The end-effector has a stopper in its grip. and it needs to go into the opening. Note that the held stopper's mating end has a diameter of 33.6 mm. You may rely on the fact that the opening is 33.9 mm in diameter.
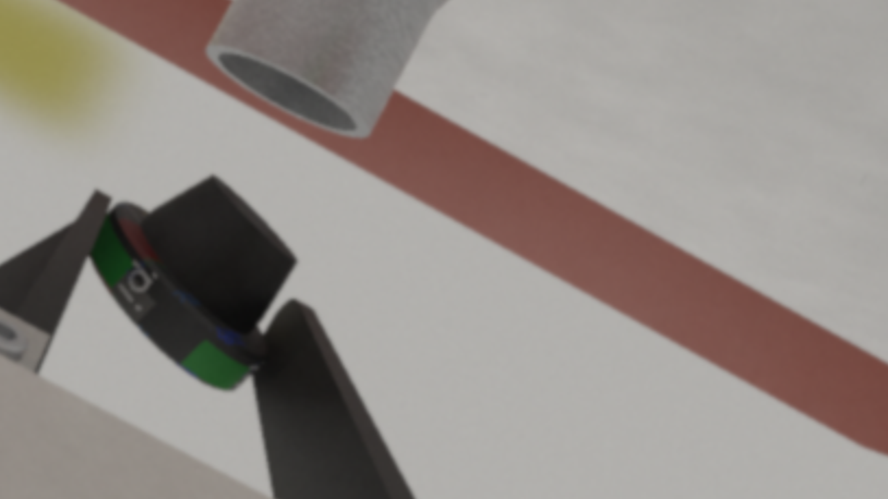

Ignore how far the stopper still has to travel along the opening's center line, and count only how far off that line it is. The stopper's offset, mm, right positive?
7.0 mm

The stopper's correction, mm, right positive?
-7.0 mm

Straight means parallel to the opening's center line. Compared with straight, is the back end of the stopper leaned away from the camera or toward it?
Away from the camera

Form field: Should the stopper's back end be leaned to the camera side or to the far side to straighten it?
The back end should be leaned 8° to the camera side.

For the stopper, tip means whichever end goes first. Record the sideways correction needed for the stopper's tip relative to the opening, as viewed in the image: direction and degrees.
Left, 17°

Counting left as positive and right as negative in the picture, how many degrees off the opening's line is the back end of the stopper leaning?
17°
